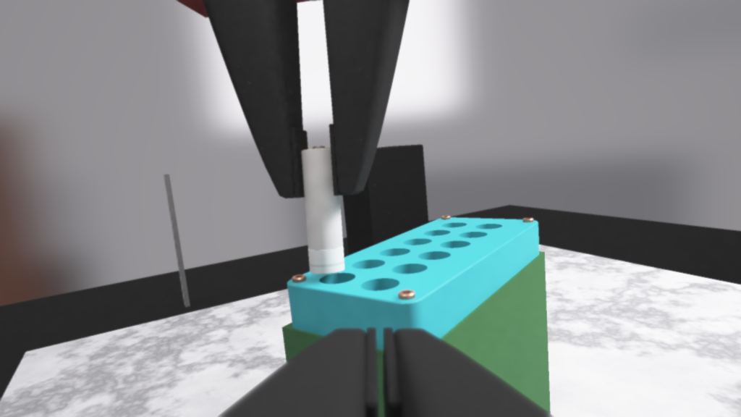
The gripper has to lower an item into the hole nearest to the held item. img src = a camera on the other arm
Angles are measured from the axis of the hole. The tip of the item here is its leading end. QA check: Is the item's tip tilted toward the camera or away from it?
The tip is tilted 5.2° toward the camera.

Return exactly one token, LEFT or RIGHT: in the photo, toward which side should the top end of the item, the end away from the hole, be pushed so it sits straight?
LEFT

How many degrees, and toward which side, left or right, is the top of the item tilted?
2.2 degrees, right

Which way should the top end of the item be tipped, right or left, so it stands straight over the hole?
It should be tipped left.

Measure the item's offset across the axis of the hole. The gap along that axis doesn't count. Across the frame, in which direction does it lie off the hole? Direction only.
left
